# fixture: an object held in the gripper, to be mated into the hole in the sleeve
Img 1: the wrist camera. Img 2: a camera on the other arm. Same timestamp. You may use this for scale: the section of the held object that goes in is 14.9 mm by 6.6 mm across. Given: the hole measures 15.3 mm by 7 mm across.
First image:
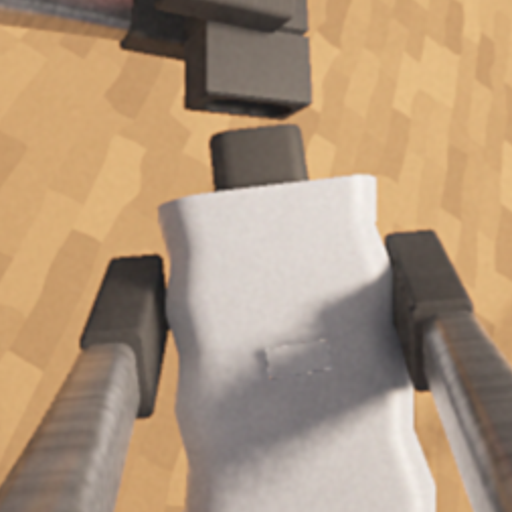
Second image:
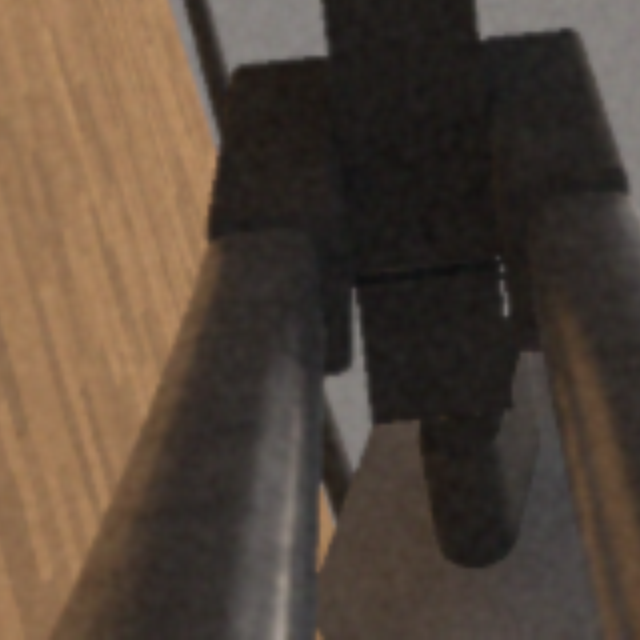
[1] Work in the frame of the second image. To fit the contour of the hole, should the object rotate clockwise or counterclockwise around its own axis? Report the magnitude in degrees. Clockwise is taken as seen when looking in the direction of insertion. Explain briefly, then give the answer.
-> Across its leading end, its midline runs from [434, 376] to [511, 386]
Matched to the hole, that would run from [433, 387] to [512, 375]
So it's rolled about 19° counterclockwise
Answer: clockwise, 19 degrees

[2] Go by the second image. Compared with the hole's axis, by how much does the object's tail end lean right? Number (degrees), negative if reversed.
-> 3

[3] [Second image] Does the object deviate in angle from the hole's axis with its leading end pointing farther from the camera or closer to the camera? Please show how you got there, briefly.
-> Leading end at [472, 381]
20 mm back along its center line: [502, 565]
If it were straight, that would be at [493, 588]
The difference has a component of 20.1 px farther from the camera
At about 10.3 px/mm, that's 20.1 / 10.3 = 2.0 mm
Its tail end leans asin(2.0 / 20) = 6° that way, so its leading end points closer to the camera
Answer: closer

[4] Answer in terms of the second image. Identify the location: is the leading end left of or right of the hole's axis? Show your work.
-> Leading end at [472, 381], hole at [435, 333]
Gap along the axis ≈ 4.6 mm
Pushed straight in, it lands at [467, 330]
Its miss has a component of 32.3 px right
Scale that way ≈ 12.91 px/mm
Offset = 32.3 / 12.91 = 2.5 mm
Answer: right

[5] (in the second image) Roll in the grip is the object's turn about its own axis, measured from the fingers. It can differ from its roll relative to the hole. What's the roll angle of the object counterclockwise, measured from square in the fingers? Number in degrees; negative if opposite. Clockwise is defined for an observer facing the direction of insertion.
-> -9

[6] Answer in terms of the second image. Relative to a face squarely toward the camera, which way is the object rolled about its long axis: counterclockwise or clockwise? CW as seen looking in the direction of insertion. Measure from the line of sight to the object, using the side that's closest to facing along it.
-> counterclockwise

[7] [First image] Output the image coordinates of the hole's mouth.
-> [248, 108]

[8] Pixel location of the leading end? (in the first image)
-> [254, 132]

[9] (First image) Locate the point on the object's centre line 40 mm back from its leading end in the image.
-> [293, 412]

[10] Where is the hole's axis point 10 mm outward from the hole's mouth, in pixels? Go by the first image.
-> [249, 169]

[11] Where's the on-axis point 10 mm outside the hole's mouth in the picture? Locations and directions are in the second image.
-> [446, 440]

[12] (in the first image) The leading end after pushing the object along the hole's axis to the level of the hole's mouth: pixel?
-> [254, 103]
